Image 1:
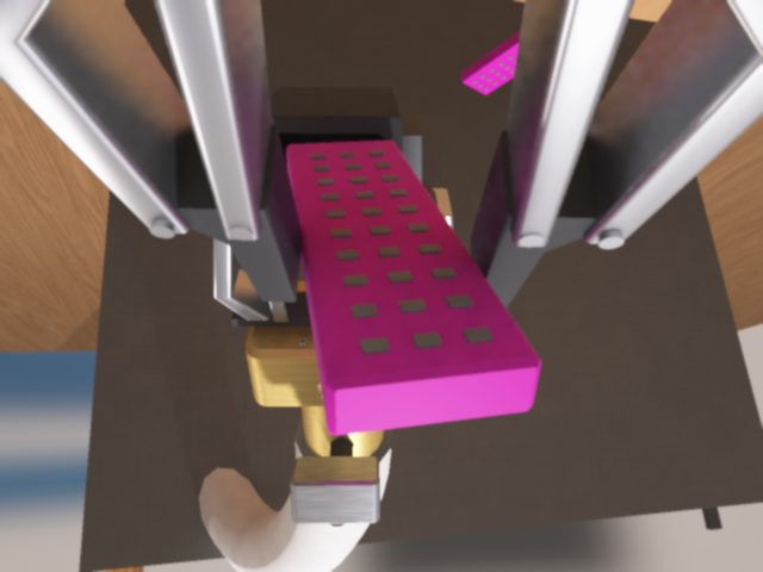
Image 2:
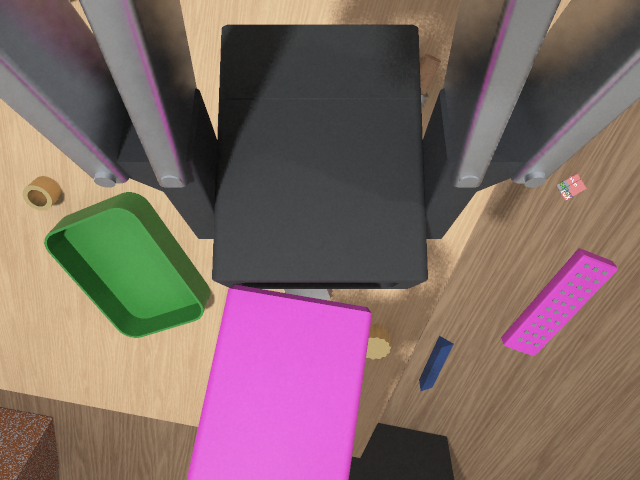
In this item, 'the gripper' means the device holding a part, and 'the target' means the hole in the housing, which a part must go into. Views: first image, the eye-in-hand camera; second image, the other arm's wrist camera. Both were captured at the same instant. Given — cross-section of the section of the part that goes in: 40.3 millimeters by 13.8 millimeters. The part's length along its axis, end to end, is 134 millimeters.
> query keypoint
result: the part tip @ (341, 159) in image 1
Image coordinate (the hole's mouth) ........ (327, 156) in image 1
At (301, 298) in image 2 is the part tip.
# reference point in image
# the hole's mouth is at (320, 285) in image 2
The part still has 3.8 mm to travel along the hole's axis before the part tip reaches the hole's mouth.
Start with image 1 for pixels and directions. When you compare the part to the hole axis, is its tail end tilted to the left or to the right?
right

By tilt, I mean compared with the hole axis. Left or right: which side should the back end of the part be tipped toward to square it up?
Left

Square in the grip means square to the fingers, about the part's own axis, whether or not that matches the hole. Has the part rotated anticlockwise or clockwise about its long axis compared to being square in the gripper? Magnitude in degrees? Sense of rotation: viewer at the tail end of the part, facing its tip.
0°

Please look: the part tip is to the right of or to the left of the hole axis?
right

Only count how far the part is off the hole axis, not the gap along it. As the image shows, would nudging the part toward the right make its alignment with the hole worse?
Yes

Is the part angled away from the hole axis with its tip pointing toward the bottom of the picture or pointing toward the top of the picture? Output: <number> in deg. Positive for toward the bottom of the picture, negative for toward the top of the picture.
-5

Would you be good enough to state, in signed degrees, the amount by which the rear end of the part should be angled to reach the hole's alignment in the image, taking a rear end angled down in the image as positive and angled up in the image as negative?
-5°
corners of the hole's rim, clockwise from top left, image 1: (268, 133), (385, 133), (385, 178), (271, 178)
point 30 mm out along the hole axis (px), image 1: (322, 178)
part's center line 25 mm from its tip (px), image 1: (351, 183)
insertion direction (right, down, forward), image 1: [-0.02, -0.45, 0.89]
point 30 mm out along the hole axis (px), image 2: (320, 393)
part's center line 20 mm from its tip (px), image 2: (288, 369)
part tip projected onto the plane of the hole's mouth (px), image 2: (301, 285)
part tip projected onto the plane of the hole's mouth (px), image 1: (341, 156)
